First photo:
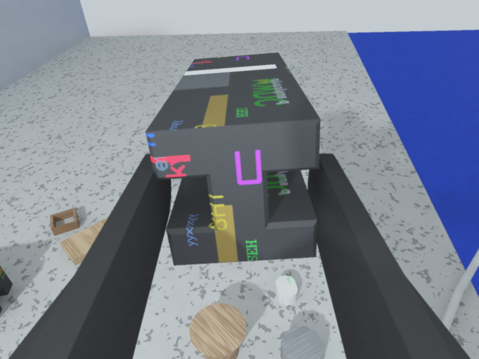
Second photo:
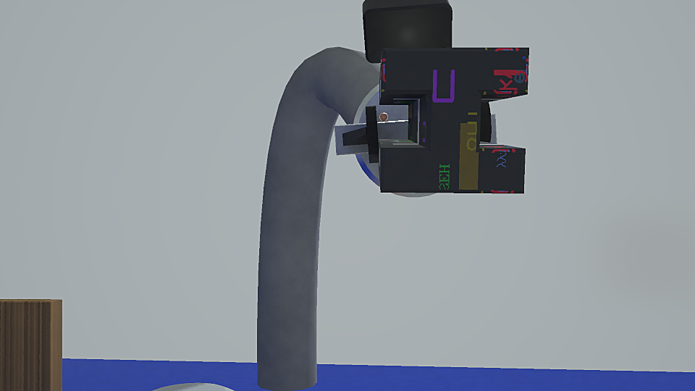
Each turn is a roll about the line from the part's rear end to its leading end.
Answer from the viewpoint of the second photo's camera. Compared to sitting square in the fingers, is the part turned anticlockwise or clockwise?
Clockwise
